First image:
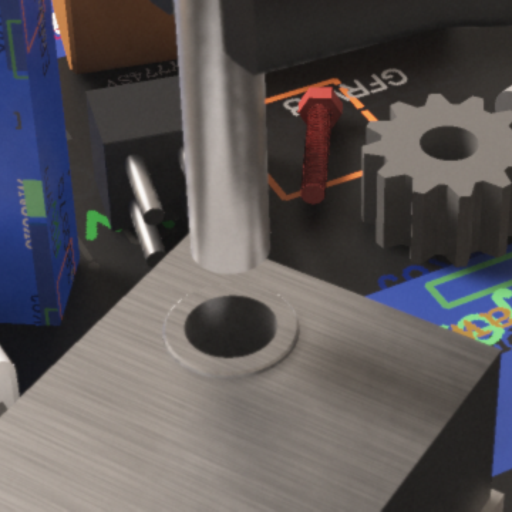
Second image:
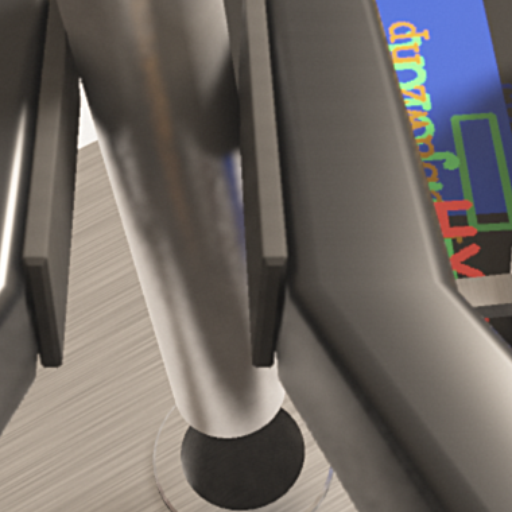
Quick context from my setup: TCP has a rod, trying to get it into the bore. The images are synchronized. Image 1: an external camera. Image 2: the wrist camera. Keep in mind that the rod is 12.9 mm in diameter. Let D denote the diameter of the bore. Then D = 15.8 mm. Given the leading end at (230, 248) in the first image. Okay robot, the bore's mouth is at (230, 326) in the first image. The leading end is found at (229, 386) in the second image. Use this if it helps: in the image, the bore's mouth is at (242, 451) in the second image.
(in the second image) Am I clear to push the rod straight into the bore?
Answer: Yes. It's lined up and straight, so push it straight in.
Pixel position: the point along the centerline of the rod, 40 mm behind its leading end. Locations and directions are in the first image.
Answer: (220, 42)
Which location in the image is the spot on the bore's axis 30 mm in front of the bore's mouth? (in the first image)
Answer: (224, 184)
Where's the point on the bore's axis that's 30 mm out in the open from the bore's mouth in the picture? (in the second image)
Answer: (209, 312)
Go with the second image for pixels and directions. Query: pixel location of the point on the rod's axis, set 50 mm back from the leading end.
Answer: (156, 68)
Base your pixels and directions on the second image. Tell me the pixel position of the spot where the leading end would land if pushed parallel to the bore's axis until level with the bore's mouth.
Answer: (245, 457)
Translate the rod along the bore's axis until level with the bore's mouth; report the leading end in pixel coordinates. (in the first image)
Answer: (234, 323)
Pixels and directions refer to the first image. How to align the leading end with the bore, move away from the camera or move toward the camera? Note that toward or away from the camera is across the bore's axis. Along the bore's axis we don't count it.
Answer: Toward
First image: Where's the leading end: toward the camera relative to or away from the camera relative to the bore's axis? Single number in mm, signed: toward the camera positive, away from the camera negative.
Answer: -1
